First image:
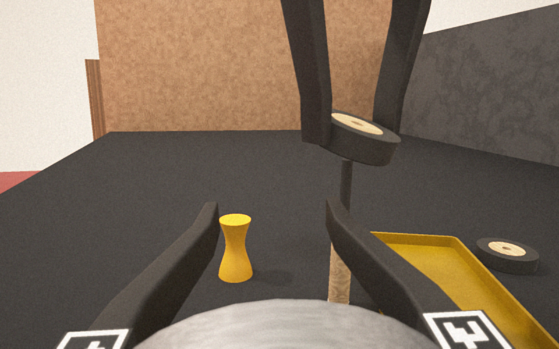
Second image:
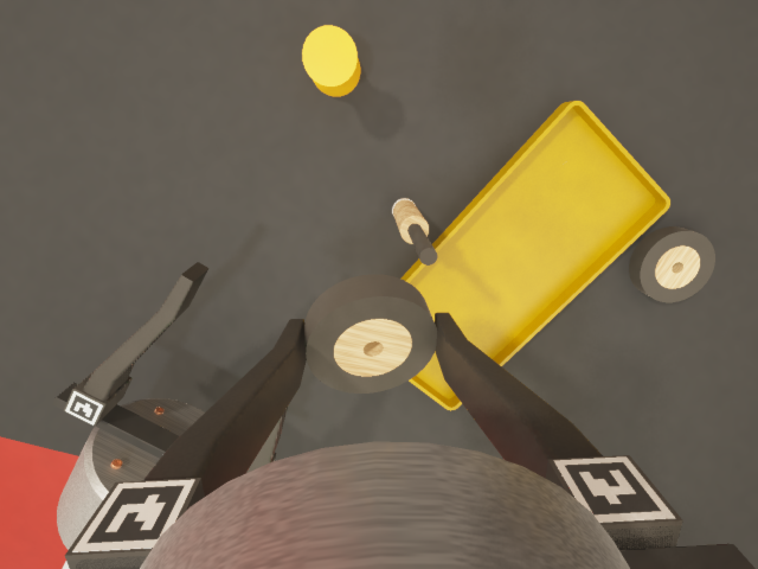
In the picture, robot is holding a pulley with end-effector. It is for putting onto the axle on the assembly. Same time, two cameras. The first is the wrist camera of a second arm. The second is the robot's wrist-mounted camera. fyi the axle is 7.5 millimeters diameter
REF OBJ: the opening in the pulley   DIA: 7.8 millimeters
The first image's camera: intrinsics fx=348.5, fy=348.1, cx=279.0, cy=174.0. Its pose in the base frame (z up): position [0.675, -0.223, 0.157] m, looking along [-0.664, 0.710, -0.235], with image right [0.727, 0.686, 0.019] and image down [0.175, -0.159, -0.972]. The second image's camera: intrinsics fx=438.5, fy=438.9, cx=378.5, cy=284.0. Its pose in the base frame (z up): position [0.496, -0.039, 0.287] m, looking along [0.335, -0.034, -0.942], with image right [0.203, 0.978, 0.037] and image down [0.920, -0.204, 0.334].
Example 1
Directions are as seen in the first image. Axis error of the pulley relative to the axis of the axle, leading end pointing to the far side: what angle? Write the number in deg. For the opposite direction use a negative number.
6
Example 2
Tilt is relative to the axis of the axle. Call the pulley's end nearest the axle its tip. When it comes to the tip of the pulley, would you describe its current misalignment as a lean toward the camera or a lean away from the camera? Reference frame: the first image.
Away
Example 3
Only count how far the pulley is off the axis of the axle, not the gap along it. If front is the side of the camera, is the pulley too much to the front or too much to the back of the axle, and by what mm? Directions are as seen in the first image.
Too much to the front, 35 mm.
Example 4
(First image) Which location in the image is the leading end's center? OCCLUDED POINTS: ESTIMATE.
(347, 146)
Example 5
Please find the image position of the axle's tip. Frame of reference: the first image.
(347, 159)
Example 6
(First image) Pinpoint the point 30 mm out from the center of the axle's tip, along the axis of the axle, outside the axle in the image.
(350, 114)
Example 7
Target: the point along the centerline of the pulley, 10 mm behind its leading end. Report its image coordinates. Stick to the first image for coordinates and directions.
(354, 130)
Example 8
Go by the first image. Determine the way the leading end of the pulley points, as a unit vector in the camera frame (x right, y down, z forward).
[-0.30, 0.88, 0.38]
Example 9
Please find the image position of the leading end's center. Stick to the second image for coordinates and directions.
(367, 324)
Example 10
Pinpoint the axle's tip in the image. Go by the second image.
(428, 256)
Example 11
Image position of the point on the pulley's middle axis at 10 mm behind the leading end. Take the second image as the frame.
(371, 341)
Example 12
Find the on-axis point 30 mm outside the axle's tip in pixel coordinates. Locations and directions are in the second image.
(440, 280)
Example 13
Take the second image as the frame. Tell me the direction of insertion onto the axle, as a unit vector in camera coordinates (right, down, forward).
[-0.04, -0.33, 0.94]
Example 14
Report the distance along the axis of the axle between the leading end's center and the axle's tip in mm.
14 mm
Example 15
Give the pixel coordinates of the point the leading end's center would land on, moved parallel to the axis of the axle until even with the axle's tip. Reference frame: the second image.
(367, 310)
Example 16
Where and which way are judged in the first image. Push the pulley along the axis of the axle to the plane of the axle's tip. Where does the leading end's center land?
(346, 170)
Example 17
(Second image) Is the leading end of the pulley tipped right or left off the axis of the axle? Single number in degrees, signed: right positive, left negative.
-4
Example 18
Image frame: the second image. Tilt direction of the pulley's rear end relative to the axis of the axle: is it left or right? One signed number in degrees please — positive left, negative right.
-4
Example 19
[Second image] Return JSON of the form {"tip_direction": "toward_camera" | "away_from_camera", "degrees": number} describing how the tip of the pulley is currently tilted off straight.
{"tip_direction": "toward_camera", "degrees": 19}
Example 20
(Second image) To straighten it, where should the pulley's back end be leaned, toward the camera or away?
It should be leaned toward the camera.
